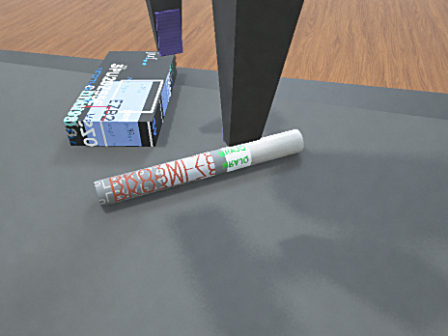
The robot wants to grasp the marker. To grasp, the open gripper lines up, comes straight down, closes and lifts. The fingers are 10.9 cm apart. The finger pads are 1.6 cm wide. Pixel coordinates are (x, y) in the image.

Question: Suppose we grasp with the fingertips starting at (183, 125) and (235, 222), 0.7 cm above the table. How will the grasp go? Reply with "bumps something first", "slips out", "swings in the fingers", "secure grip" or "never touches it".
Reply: secure grip
